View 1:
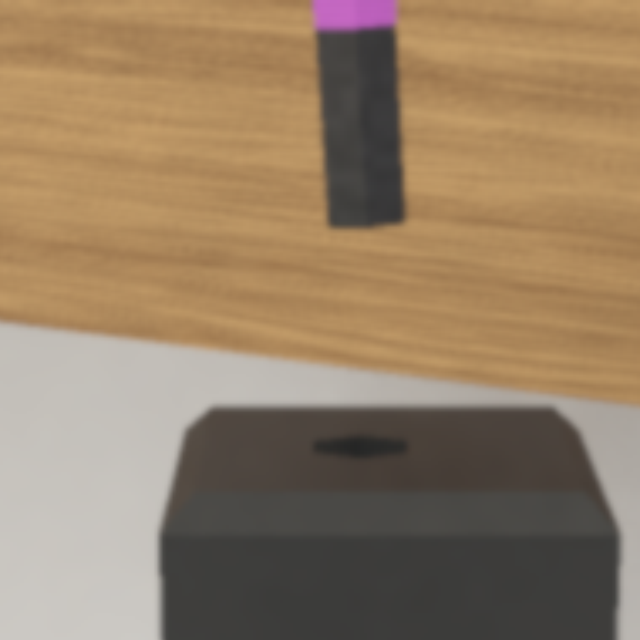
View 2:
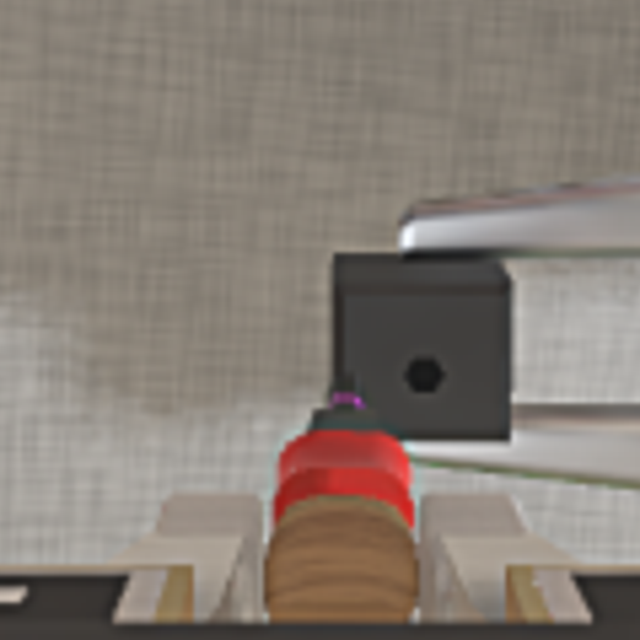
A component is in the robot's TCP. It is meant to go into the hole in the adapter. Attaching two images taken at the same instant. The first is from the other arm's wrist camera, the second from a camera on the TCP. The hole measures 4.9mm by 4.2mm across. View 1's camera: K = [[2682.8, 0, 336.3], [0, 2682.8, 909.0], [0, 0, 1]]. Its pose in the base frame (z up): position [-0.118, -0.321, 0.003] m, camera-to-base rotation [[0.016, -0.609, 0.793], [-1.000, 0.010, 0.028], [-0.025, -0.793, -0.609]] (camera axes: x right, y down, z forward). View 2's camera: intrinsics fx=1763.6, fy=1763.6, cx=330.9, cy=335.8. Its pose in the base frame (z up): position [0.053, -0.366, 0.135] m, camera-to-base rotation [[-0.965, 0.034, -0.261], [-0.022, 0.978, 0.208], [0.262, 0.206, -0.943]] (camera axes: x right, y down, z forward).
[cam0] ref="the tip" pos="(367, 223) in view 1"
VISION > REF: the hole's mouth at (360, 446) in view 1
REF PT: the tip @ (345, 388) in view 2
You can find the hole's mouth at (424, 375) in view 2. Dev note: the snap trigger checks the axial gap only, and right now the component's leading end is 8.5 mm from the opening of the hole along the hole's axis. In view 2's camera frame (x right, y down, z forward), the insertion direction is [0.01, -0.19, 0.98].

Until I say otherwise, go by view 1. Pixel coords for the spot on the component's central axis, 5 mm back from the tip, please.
(360, 112)
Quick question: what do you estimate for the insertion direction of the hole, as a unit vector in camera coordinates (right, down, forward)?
[0.00, 0.93, 0.37]
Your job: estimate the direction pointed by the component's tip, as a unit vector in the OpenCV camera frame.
[0.06, 0.93, 0.36]
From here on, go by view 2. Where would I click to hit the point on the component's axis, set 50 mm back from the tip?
(341, 555)
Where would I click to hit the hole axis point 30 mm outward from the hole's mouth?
(437, 439)
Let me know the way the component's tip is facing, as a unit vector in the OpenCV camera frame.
[0.02, -0.25, 0.97]
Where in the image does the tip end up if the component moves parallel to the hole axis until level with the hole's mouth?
(345, 372)
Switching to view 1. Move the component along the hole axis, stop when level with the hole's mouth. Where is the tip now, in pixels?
(366, 406)
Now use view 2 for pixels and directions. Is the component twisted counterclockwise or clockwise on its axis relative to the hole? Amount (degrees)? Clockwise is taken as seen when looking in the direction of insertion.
Unclear from this view: somewhere between 19 degrees clockwise and 15 degrees counterclockwise. I'd look again from closer, or from another side.
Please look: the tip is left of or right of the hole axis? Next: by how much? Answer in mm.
Left, 9.1 mm
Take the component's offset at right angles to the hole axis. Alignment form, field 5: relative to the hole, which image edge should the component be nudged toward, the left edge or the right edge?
Right edge
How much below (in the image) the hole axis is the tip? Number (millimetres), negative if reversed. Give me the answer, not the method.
-0.3
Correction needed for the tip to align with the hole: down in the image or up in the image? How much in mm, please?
Down, 0.3 mm
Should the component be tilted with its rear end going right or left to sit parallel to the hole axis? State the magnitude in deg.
0 degrees
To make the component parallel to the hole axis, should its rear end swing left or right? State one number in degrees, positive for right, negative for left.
0
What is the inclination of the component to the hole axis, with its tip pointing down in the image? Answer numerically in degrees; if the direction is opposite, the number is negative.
-4
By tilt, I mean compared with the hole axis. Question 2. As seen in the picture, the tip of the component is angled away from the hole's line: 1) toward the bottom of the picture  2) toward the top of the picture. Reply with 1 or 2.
2
